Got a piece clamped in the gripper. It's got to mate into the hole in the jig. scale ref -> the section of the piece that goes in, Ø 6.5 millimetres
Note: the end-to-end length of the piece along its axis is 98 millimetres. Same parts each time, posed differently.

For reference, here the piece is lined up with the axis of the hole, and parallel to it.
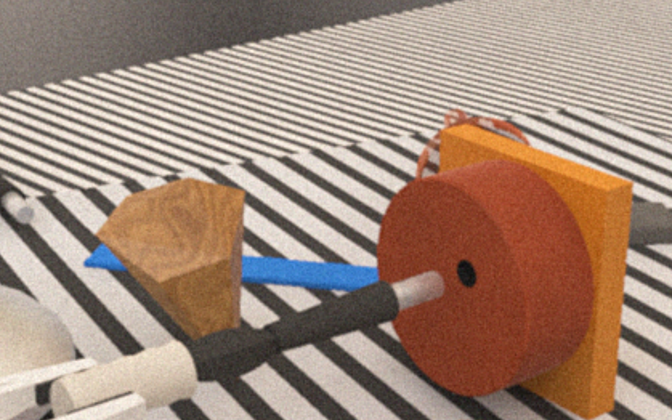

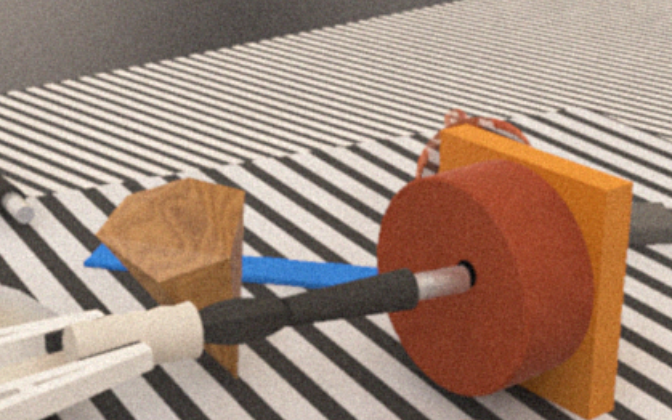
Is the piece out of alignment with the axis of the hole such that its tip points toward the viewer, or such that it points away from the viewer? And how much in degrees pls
toward, 6 deg

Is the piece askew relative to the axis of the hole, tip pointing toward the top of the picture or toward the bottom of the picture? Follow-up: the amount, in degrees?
down, 7 deg
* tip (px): (463, 278)
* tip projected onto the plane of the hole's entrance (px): (472, 275)

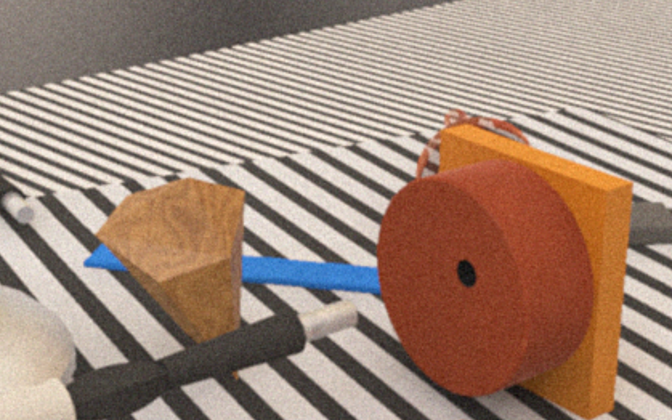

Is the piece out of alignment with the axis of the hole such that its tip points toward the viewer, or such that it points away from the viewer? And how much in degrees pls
0 deg

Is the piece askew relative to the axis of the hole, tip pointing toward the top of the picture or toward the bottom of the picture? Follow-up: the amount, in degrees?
0 deg
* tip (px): (349, 312)
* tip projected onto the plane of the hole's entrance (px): (466, 273)

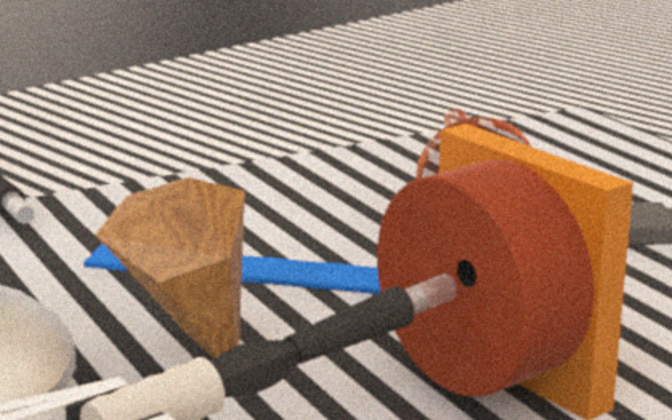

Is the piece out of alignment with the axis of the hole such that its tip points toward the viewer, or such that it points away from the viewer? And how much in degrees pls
away, 2 deg

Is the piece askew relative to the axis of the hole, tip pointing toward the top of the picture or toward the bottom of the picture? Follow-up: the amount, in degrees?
up, 3 deg
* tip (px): (447, 286)
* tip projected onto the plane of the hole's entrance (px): (466, 280)

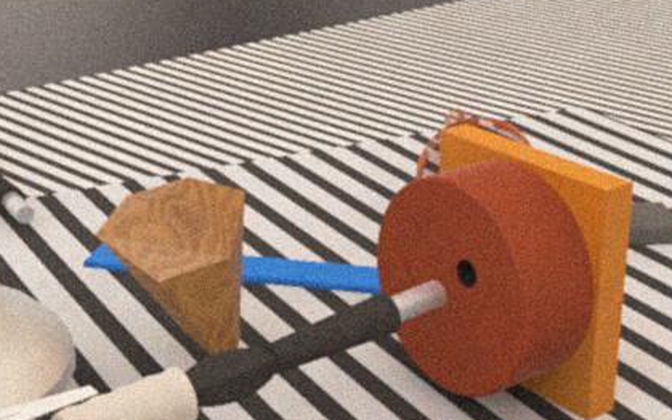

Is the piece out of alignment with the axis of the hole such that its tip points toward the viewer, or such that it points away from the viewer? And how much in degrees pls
toward, 1 deg

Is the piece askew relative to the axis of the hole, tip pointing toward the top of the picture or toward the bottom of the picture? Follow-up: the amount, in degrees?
up, 2 deg
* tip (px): (437, 292)
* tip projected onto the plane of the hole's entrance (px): (473, 280)
